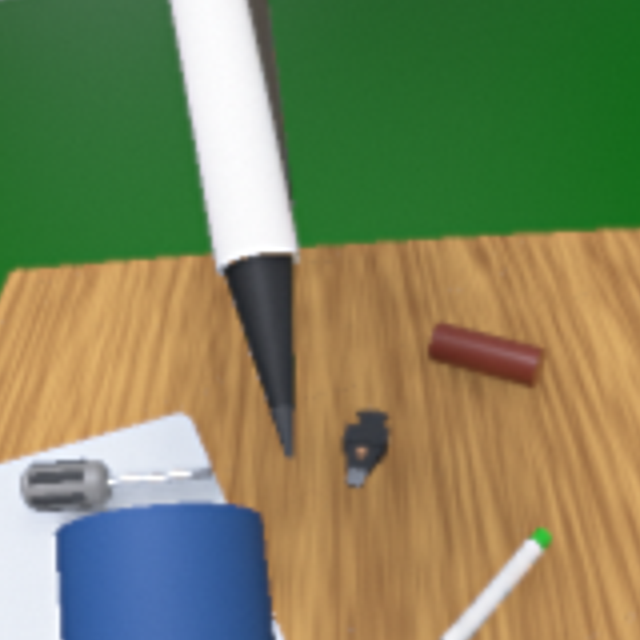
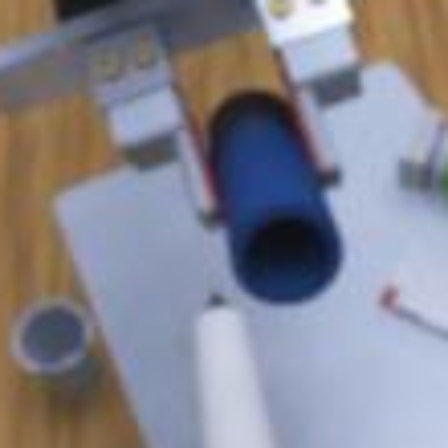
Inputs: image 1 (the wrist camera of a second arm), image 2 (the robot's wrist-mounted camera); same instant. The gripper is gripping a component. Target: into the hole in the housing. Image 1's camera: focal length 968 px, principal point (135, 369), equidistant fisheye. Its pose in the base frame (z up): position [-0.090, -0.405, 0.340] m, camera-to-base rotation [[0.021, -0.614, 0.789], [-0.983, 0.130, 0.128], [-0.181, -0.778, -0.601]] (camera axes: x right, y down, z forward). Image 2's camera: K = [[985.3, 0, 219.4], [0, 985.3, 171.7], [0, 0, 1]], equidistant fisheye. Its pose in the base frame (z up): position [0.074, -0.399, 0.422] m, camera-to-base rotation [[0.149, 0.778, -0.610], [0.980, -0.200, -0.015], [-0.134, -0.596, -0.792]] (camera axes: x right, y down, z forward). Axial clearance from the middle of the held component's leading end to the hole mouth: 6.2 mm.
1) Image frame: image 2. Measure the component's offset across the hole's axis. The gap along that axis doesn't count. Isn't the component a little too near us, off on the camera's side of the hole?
No
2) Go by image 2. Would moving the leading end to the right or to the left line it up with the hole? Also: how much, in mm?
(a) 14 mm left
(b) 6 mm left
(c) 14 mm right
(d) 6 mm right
c
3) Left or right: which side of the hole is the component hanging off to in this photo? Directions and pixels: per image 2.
left
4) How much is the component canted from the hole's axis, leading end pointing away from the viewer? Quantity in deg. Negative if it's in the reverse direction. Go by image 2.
11
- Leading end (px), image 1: (289, 457)
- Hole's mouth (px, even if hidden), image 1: (158, 528)
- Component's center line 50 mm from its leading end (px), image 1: (216, 37)
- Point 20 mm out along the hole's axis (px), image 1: (143, 348)
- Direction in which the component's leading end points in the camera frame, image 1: [0.13, 0.97, -0.20]
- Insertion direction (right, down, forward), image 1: [0.07, 0.93, -0.37]
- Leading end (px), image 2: (215, 294)
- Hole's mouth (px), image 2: (287, 256)
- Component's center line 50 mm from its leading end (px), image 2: (233, 409)
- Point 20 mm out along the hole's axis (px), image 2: (301, 308)
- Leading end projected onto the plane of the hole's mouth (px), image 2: (213, 278)
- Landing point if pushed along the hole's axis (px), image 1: (297, 515)
